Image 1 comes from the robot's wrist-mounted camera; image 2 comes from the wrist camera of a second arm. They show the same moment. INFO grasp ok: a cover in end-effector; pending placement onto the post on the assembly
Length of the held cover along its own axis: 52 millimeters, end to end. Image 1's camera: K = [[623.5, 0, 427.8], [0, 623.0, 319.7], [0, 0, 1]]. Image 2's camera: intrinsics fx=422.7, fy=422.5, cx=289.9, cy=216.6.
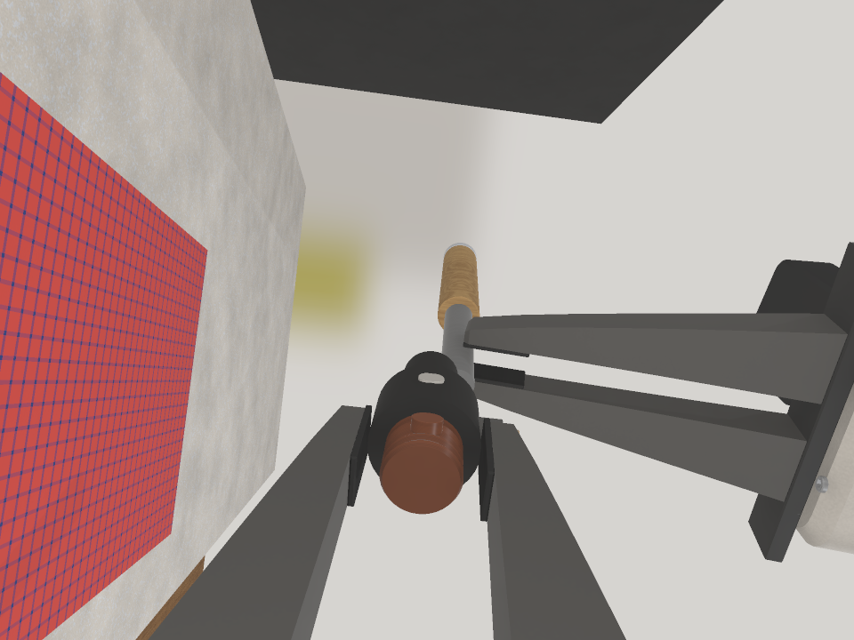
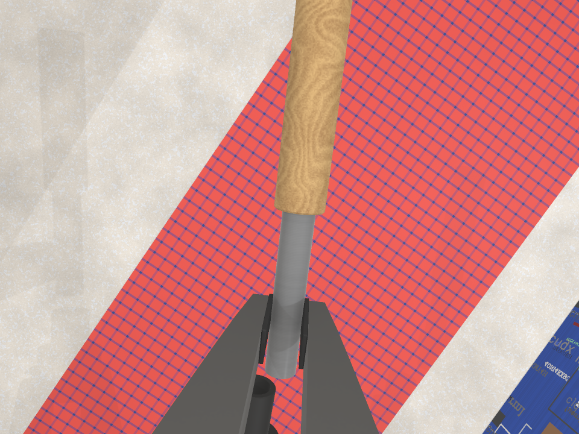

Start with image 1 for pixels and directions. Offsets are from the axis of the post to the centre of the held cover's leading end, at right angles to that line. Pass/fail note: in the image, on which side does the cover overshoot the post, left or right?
Left
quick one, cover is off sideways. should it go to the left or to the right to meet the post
to the right
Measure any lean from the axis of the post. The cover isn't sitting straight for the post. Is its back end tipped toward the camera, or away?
Toward
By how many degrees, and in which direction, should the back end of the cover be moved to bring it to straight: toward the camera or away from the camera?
3.0°, away from the camera
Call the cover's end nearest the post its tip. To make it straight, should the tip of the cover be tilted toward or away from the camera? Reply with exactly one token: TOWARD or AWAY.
TOWARD
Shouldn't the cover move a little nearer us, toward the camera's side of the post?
No
